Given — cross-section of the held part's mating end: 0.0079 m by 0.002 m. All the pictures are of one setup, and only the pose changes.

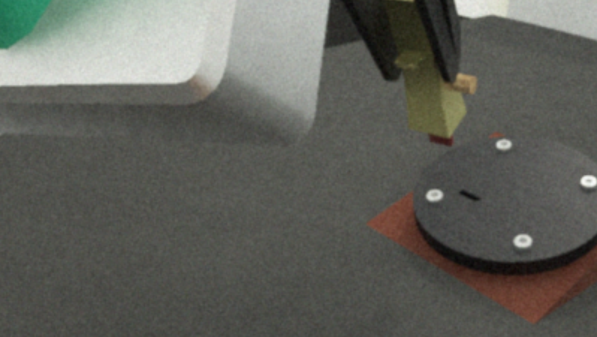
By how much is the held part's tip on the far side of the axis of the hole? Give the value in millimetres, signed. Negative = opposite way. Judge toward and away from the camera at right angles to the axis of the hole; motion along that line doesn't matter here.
-7
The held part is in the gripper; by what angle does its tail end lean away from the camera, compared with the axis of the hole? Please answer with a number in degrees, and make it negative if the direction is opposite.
-8
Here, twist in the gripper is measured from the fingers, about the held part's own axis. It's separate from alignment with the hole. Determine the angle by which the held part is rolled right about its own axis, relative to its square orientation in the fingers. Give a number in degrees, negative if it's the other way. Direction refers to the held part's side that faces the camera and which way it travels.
-15

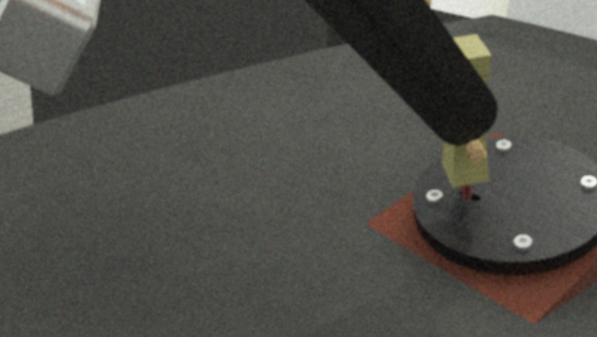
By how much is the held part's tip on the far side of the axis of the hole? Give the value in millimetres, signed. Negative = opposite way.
-1
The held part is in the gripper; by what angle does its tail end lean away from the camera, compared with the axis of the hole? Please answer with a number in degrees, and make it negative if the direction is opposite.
-2
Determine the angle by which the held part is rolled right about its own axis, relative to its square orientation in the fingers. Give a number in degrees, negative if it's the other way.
-7

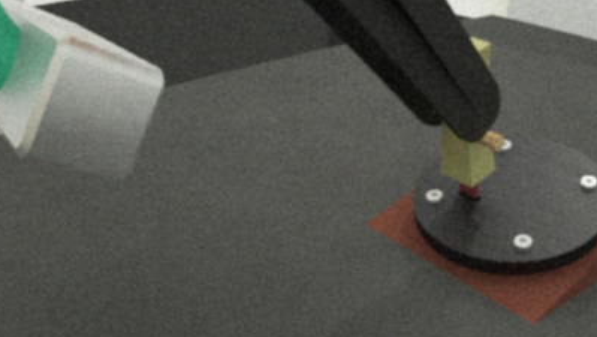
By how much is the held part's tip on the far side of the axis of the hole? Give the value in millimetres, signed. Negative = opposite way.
0
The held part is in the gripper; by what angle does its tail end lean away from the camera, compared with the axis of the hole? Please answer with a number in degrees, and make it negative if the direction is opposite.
0
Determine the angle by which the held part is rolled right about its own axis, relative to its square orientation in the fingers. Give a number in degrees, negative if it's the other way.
0

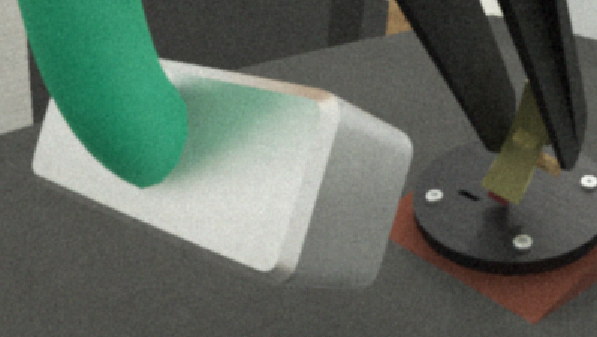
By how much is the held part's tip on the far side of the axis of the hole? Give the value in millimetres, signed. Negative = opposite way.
-5
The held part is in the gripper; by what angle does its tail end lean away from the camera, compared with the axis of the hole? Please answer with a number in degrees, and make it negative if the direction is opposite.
-14
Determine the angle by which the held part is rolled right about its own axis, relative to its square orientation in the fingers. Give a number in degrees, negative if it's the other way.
2
